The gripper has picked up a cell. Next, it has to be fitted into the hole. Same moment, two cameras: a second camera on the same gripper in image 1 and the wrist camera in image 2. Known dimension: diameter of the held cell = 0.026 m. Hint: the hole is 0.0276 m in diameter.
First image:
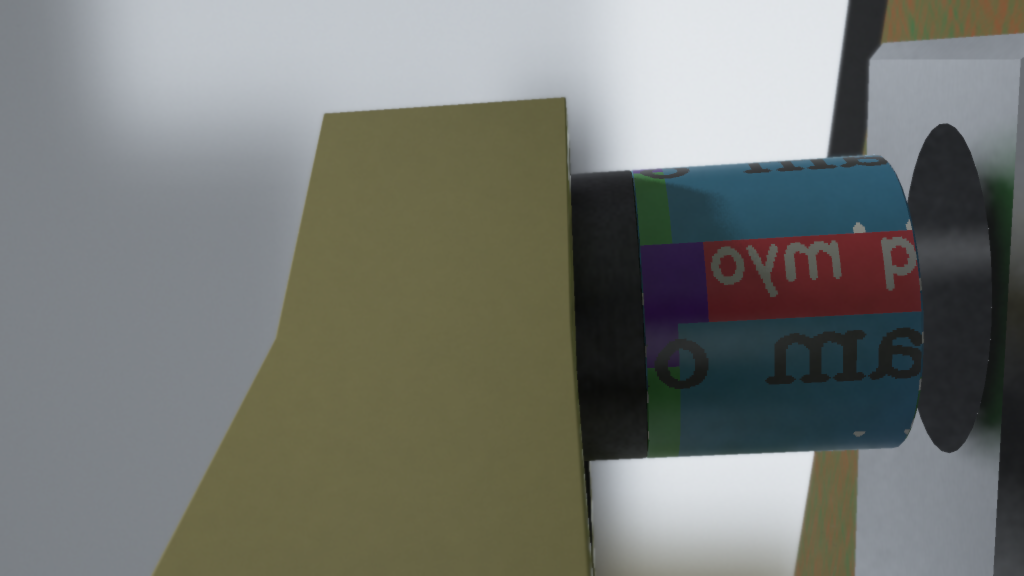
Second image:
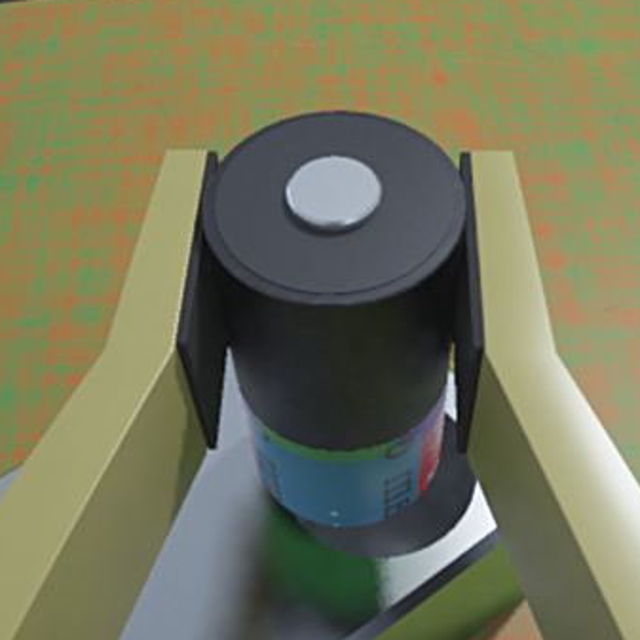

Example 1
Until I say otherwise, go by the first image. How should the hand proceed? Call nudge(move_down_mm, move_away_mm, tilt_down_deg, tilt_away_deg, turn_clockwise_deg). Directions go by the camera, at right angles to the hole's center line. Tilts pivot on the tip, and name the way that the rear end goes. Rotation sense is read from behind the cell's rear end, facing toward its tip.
nudge(-1.1, -5.1, -2, 1, 0)
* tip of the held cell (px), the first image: [884, 300]
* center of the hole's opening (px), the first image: [940, 288]
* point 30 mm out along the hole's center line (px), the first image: [584, 292]
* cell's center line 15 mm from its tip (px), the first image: [714, 309]
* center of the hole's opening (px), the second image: [379, 469]
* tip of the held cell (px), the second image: [346, 442]
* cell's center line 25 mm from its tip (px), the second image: [341, 341]
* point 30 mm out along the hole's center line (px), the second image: [382, 342]
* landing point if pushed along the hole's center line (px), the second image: [347, 454]
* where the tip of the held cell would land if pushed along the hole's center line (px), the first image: [925, 300]

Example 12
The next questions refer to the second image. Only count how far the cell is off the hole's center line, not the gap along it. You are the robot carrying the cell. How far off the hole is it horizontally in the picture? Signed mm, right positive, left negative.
-5 mm

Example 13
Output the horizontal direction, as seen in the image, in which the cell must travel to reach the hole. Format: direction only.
right
